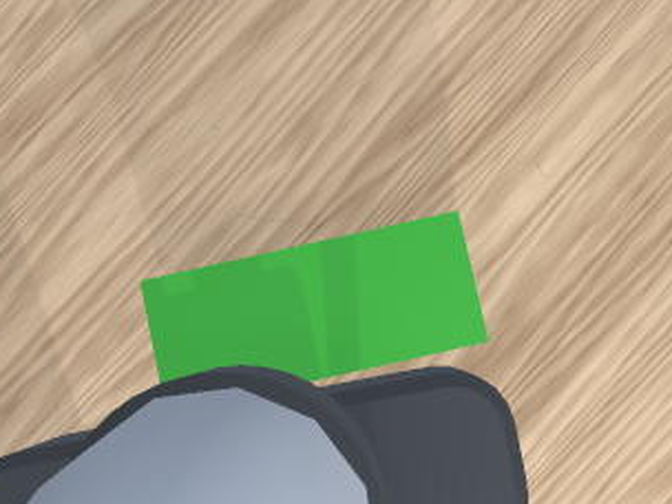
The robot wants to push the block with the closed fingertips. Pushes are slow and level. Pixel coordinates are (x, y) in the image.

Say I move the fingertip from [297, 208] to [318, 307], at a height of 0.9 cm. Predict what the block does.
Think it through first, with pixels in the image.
In the image, it goes mostly down.
The center of mass is at [318, 312].
The push's line passes through the center of mass.
Pushing down, through the center of mass, slides it with almost no turn.
Answer: It slides along with almost no turn.
